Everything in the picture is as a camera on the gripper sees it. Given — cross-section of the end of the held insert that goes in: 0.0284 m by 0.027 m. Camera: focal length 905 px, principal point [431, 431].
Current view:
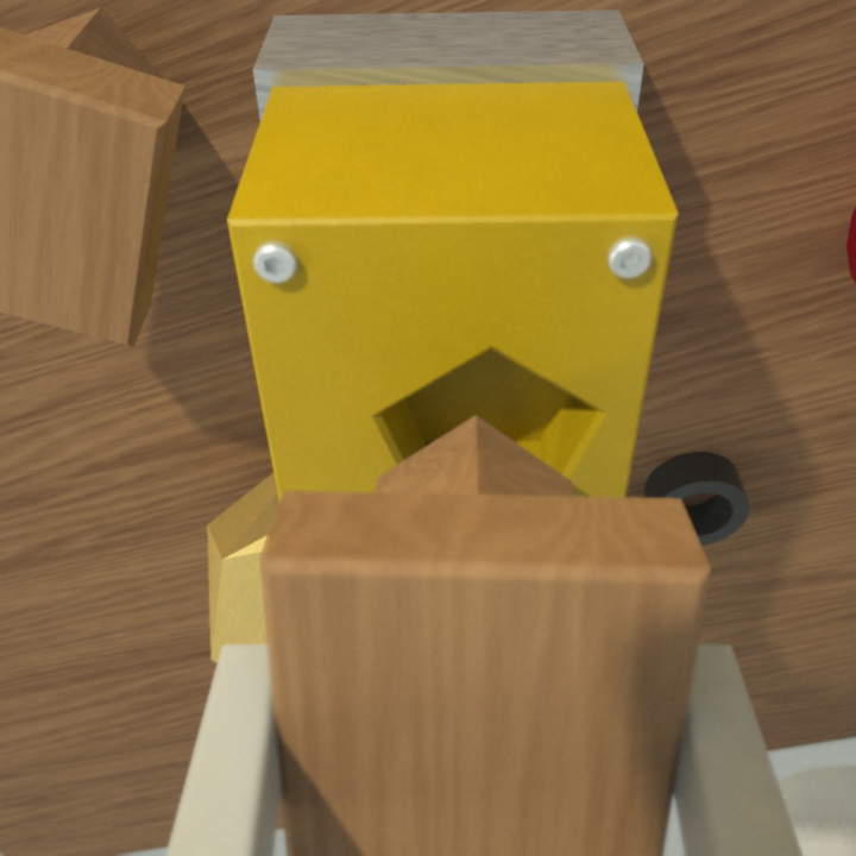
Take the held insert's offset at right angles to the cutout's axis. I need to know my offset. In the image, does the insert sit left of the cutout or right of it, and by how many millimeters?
Left of it, 2.8 mm

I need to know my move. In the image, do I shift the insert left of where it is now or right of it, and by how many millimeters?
Right of it, 2.8 mm

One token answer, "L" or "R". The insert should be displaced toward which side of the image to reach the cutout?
R

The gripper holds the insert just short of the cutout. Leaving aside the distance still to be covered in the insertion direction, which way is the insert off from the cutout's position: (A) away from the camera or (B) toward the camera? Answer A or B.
A

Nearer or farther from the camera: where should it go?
nearer

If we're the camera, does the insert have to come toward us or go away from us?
toward us

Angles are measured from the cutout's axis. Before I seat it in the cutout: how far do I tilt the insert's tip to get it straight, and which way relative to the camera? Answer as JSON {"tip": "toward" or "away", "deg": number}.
{"tip": "toward", "deg": 17}
